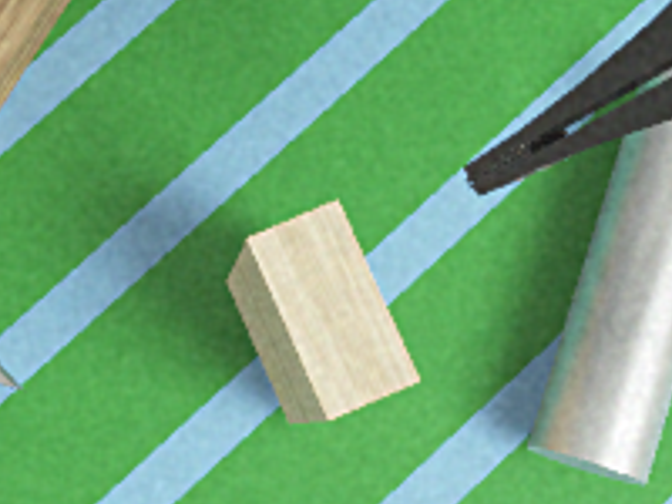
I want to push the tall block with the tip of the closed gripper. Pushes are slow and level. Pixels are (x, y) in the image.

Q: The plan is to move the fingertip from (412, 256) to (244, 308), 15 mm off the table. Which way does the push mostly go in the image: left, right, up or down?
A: left

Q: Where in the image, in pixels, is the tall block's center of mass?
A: (310, 324)

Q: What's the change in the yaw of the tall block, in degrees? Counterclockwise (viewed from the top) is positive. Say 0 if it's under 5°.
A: 53
